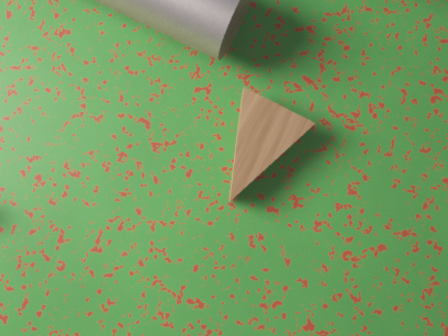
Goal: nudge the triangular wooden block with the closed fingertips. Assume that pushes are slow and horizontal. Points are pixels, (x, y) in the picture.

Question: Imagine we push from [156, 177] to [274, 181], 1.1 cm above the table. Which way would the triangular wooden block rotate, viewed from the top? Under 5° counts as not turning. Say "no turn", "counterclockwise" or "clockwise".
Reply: counterclockwise

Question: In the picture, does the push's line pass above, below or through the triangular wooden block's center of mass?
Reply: Below it

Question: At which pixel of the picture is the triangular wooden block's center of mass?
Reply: [261, 139]

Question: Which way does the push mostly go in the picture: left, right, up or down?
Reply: right
